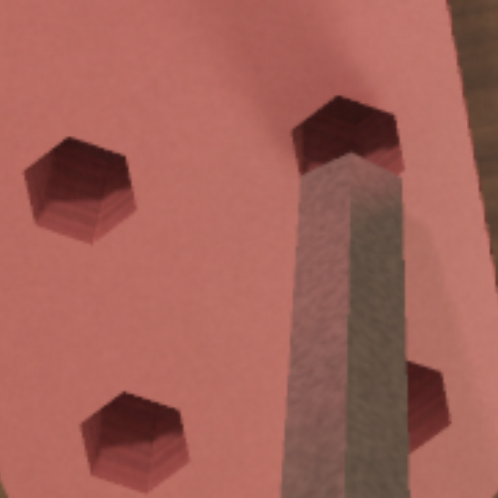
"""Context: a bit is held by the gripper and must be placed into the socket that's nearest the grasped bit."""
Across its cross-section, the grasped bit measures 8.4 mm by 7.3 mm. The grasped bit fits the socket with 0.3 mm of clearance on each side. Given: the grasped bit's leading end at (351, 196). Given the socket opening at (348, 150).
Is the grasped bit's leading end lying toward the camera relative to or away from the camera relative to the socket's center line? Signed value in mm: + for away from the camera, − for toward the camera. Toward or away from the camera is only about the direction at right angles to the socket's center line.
1.2
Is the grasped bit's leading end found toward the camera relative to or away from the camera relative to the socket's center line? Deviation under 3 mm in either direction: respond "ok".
ok
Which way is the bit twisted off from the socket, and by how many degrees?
Clockwise, 10°
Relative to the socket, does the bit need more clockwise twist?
No.
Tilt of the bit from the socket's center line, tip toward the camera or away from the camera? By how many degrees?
Toward, 6°
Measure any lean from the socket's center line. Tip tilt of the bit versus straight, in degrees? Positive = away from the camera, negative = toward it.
-6°
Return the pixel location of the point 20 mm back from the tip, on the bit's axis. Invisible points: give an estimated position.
(346, 441)
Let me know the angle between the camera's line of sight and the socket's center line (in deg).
33°
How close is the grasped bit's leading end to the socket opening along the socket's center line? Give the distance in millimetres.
3.6 mm
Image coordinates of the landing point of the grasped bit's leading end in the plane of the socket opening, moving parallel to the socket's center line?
(350, 165)
